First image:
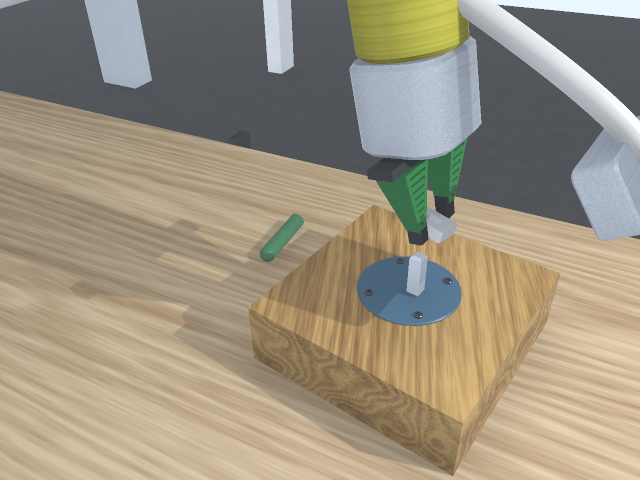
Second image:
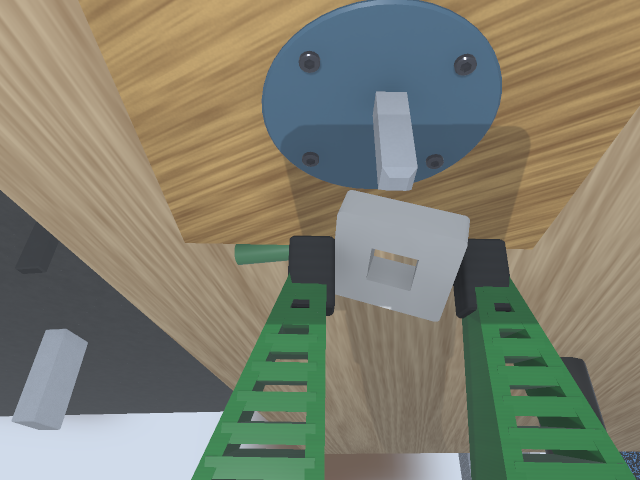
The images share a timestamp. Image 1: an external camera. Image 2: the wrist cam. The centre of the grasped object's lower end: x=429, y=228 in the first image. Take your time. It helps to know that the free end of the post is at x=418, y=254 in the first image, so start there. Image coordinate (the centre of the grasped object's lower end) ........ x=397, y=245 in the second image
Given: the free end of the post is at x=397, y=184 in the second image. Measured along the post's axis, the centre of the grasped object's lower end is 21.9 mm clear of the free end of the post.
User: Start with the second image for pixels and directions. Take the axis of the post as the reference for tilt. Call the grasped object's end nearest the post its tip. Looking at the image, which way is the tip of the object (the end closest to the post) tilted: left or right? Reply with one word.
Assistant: right

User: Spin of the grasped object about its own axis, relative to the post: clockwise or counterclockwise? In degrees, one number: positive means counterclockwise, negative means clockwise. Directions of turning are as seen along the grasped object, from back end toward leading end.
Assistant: 0.0

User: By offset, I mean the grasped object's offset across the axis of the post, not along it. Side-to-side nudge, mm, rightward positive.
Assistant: 1.5 mm

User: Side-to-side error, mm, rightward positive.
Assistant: -1.5 mm

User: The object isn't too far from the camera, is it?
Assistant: No, it isn't.

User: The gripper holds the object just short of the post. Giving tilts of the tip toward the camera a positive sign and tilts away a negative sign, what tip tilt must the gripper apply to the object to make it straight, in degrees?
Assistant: +16.6°
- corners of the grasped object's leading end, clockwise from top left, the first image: x=404, y=222, x=420, y=214, x=453, y=234, x=438, y=244
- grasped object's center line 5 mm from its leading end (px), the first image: x=432, y=222
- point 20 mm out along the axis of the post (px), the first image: x=421, y=230
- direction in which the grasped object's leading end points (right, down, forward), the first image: [-0.33, 0.82, 0.46]
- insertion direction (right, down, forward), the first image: [0.02, 0.82, 0.58]
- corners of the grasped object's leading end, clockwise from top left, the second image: x=347, y=188, x=471, y=216, x=442, y=297, x=338, y=269
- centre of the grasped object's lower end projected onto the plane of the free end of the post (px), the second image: x=390, y=173
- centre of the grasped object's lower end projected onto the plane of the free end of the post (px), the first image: x=426, y=255
